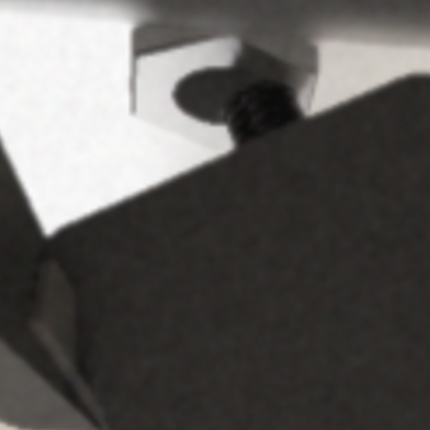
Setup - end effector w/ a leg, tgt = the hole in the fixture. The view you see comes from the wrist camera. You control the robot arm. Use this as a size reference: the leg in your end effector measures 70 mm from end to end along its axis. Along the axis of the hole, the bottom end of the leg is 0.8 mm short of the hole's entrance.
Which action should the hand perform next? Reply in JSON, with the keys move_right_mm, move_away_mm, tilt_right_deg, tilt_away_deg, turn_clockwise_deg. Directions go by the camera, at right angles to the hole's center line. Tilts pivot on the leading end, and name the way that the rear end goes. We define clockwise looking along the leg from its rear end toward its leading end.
{"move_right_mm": -2.6, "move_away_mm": 0.3, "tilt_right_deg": -13, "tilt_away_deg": 1, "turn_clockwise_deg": 0}
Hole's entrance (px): (224, 97)
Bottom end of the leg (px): (259, 104)
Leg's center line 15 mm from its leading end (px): (320, 278)
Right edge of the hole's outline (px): (275, 97)
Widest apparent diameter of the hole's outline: 104 px
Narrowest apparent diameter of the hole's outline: 60 px
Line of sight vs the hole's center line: 55.2 deg
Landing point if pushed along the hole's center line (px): (259, 95)
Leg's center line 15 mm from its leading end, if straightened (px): (272, 285)
